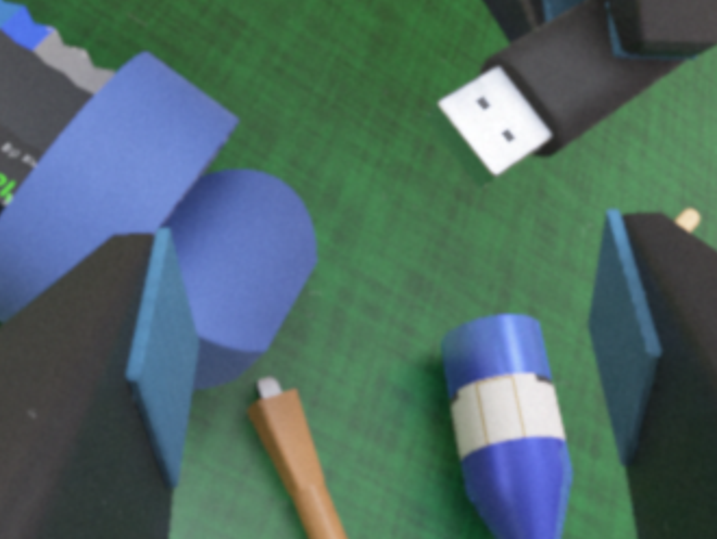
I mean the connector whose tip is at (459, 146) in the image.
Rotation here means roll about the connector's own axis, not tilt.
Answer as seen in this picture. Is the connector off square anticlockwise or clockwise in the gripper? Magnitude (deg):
Anticlockwise, 16 degrees
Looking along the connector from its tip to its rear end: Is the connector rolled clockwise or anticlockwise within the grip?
Anticlockwise
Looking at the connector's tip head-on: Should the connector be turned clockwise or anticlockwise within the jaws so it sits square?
Clockwise
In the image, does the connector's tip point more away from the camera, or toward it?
Toward
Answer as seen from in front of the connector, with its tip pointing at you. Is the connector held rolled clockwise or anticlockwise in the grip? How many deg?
Anticlockwise, 16 degrees
